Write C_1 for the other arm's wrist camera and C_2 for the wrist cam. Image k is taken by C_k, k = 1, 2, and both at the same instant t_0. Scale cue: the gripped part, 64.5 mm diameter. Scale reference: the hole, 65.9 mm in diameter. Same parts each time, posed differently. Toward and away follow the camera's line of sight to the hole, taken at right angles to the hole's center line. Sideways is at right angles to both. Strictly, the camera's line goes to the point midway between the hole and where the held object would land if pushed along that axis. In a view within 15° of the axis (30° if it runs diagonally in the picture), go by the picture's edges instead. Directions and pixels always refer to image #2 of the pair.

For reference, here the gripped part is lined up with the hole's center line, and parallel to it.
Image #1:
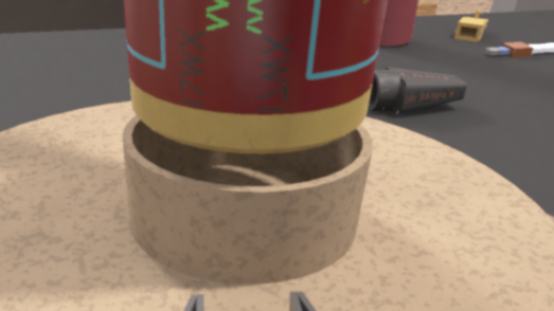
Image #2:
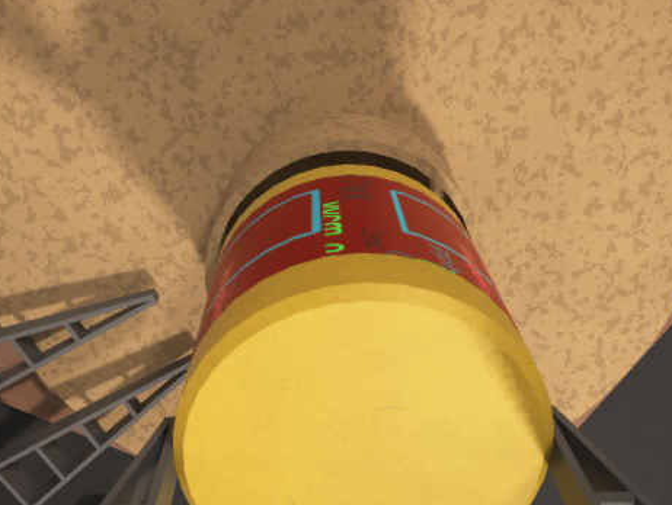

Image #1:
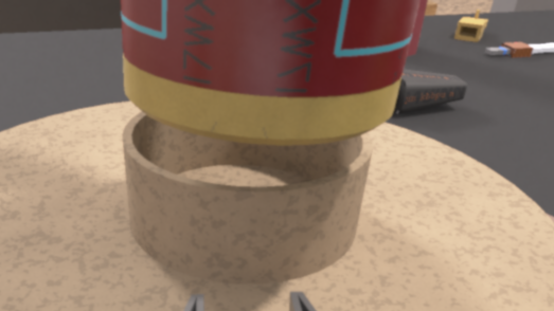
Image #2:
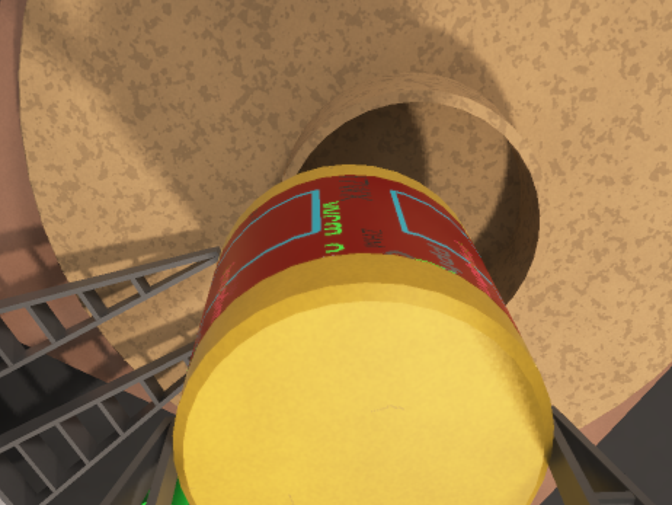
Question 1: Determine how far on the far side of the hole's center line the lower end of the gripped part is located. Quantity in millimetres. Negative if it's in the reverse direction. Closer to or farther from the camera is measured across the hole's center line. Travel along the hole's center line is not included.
+7.4
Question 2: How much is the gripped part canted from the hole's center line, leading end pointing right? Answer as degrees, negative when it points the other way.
-3.1
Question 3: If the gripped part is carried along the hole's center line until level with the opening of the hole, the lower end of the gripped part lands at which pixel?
[347, 270]

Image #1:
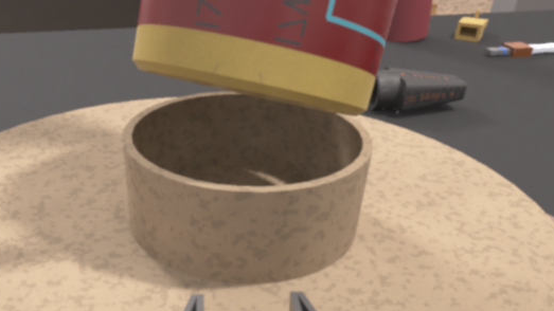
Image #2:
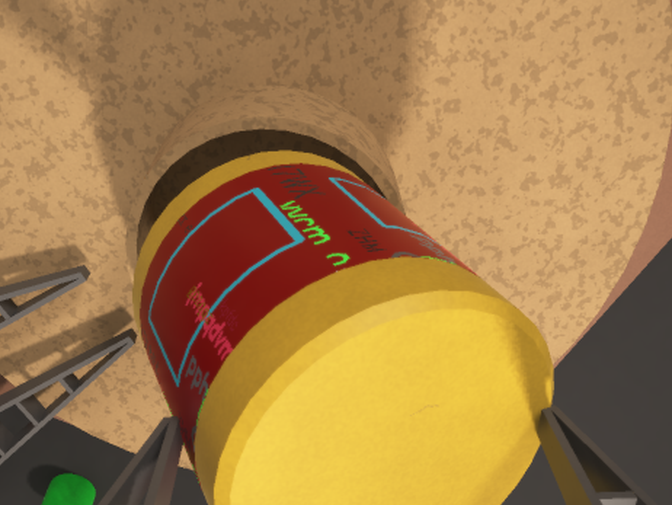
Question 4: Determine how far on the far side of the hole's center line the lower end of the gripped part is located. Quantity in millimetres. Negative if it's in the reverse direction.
-0.2
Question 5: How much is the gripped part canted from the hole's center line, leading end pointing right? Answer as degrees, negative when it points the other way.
-21.9
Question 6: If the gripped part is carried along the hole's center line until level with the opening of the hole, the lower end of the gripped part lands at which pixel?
[269, 262]

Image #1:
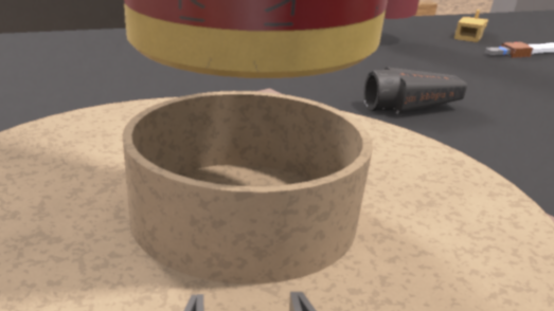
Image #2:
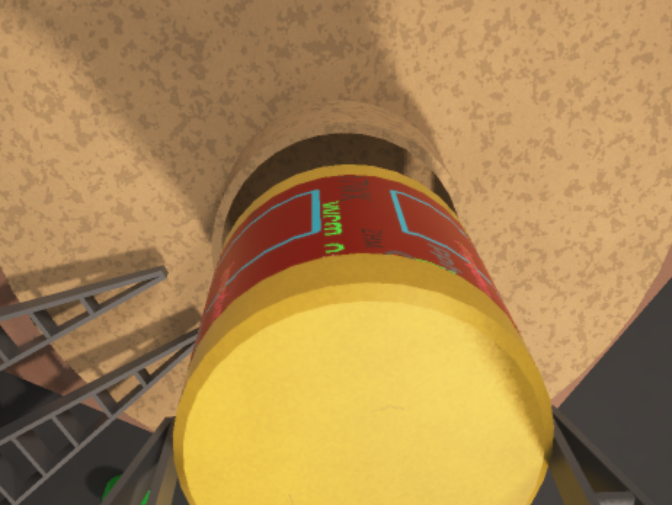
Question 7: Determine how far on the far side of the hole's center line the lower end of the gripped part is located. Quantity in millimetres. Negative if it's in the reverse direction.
-0.1
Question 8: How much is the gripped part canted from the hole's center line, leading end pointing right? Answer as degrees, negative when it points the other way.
0.0
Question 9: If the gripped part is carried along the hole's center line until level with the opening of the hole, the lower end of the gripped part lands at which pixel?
[342, 256]

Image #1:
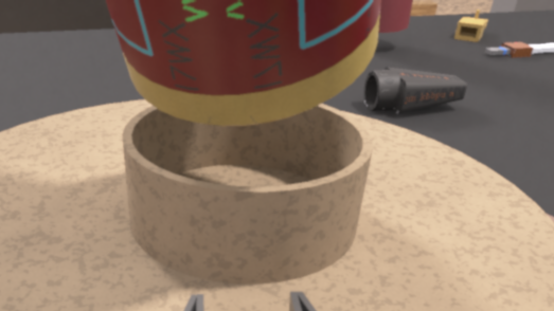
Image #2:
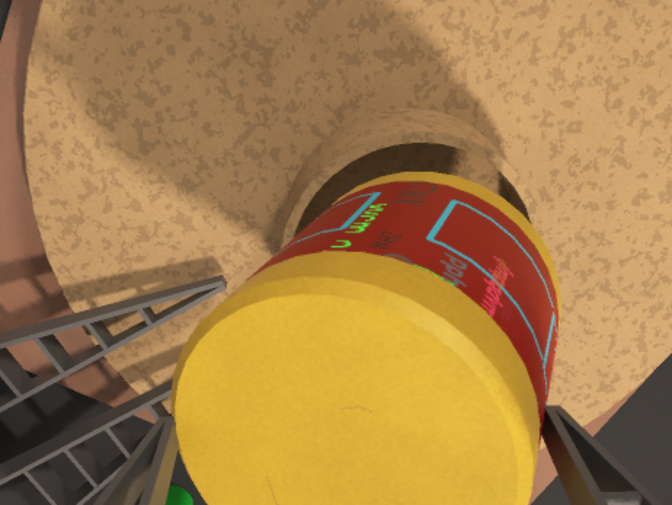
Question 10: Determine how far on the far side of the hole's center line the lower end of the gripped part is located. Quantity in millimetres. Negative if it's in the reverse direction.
-0.2
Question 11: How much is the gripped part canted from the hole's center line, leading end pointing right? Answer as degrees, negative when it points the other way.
+18.6
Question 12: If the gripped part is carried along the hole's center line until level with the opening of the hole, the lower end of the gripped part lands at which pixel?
[411, 267]

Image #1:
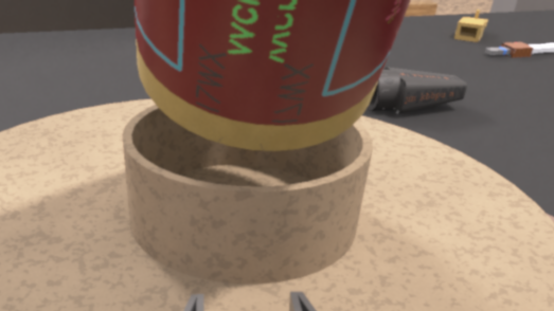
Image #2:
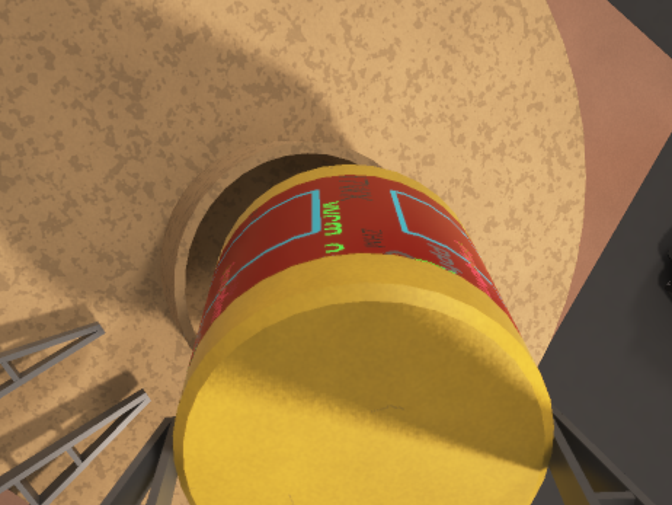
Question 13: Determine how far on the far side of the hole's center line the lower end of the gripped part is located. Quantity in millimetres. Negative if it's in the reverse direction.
+3.5
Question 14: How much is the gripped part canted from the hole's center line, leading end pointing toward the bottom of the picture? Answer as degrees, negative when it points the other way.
-20.2
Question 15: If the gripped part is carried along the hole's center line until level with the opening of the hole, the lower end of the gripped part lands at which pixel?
[324, 282]
